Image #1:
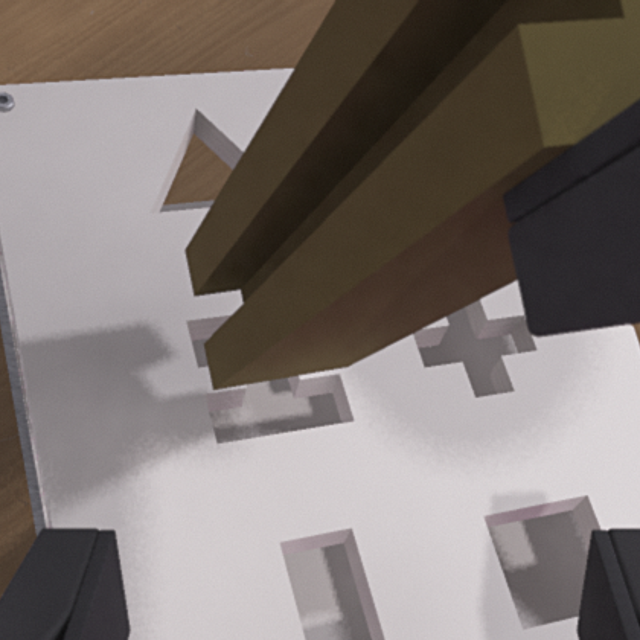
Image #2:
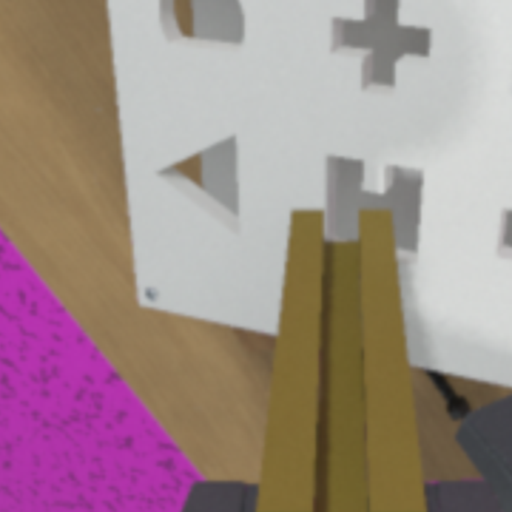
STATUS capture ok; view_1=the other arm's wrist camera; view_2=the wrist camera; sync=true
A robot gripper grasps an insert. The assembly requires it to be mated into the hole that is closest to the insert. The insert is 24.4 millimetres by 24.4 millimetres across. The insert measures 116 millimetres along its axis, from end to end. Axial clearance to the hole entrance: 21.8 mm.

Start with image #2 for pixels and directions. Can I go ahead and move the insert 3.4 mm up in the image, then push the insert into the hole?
No. Tilt the insert's rear end 21 degrees left, pivoting on its leading end. Then make that move, and slide it straight in.
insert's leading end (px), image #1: (267, 309)
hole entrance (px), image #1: (270, 370)
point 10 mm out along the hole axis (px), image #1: (277, 343)
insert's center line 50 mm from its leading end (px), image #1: (358, 228)
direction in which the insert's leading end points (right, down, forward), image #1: [-0.31, 0.09, 0.95]
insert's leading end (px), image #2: (341, 254)
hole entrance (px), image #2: (372, 210)
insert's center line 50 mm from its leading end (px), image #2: (341, 354)
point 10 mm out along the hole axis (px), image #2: (359, 224)
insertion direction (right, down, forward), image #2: [0.36, -0.51, 0.78]
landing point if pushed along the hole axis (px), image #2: (370, 222)
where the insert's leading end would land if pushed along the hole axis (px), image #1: (252, 372)
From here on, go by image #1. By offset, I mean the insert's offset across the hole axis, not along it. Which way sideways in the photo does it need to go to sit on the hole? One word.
right
